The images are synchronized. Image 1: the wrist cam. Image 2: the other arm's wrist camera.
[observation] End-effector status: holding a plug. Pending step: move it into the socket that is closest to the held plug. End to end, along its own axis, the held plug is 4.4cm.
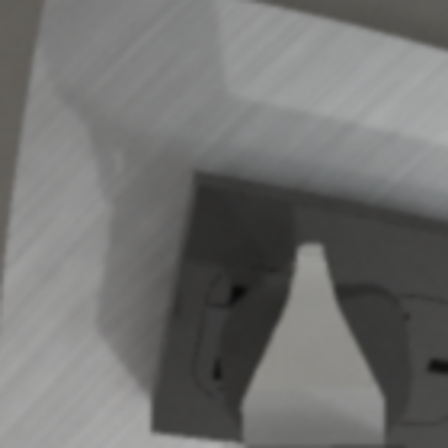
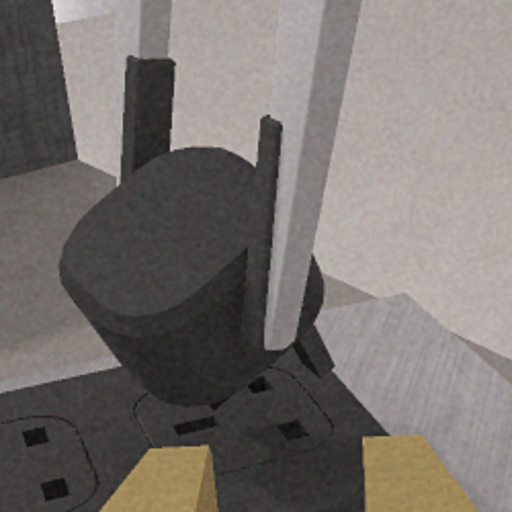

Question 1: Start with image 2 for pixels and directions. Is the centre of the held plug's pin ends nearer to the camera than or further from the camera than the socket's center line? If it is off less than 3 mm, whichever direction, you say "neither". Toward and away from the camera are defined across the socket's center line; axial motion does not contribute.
neither
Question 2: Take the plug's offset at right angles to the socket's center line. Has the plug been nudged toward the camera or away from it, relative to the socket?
Away from it
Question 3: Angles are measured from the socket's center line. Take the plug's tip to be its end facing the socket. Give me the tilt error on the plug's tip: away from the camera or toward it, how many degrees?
Away from the camera, 24.8°
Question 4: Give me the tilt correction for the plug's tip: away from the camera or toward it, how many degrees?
Toward the camera, 24.8°
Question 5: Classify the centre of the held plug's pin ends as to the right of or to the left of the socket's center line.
right
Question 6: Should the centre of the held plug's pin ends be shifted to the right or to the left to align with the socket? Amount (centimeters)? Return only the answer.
left, 0.52 cm
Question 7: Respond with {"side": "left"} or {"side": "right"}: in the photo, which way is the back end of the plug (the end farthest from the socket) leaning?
{"side": "left"}
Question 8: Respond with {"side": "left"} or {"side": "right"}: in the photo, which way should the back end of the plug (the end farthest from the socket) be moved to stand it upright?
{"side": "right"}
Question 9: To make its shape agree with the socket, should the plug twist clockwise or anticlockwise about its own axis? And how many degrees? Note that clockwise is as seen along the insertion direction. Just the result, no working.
clockwise, 14.4°
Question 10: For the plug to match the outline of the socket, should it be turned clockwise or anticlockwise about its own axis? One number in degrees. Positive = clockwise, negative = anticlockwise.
14.4
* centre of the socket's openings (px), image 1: (262, 339)
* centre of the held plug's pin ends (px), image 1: (247, 350)
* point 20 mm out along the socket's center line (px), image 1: (273, 369)
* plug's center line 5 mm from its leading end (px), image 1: (258, 352)
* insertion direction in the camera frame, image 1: [-0.17, -0.41, 0.90]
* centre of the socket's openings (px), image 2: (231, 417)
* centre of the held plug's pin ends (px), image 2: (251, 369)
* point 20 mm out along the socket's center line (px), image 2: (221, 329)
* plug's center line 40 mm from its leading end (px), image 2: (174, 243)
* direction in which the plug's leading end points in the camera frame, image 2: [0.28, 0.55, 0.79]
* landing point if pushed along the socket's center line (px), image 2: (256, 411)
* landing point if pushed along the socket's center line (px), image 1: (243, 336)
